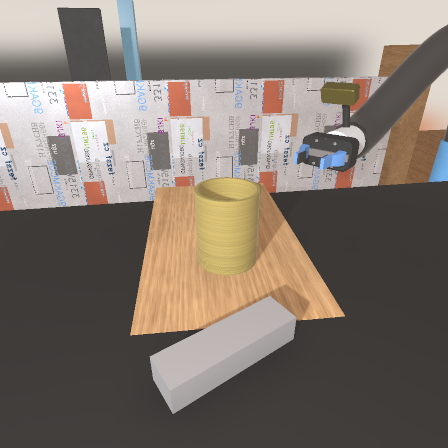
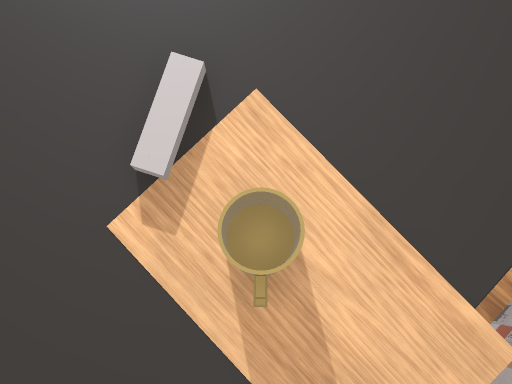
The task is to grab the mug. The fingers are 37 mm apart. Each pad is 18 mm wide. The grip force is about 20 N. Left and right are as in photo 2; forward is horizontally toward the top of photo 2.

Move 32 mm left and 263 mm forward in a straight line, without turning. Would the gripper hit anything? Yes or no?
Yes
